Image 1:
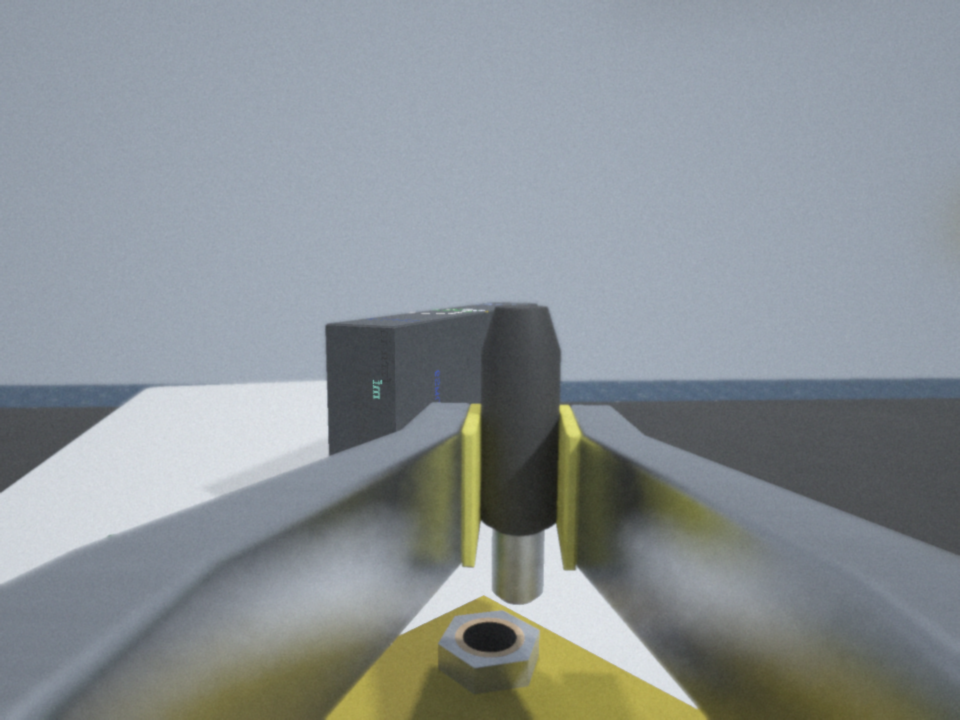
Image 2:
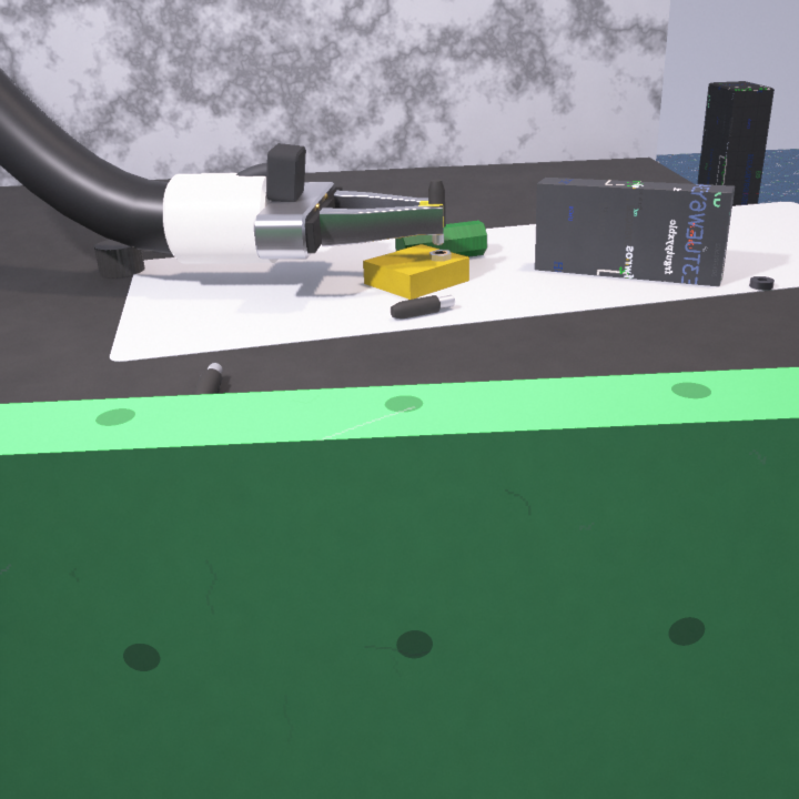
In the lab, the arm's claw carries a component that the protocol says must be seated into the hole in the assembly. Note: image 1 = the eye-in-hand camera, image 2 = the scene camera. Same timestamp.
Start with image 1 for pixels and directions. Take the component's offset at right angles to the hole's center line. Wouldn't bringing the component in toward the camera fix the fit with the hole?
No
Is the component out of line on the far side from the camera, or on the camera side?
On the camera side, 1 mm.
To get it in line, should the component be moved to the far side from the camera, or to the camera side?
To the far side from the camera, 1 mm.
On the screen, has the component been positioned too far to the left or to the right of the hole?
It has been positioned too far to the right.
